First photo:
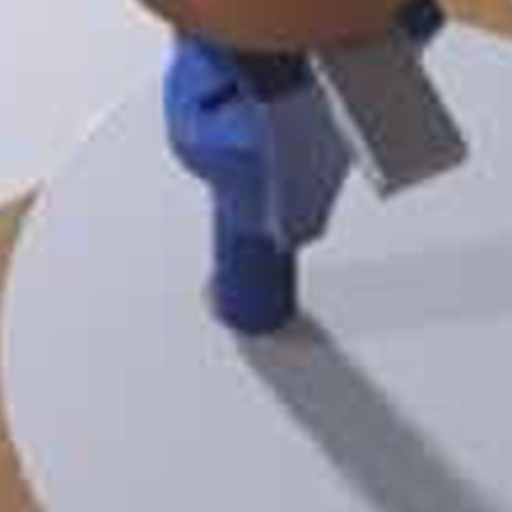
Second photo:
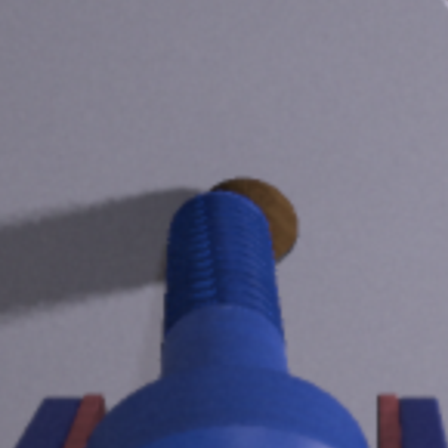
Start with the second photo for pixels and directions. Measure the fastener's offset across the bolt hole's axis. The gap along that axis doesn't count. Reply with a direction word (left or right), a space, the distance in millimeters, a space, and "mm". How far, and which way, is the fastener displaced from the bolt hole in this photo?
left 4 mm
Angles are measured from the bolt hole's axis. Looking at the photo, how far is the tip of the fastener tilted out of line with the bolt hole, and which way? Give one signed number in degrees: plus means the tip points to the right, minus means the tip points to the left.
-7.4°
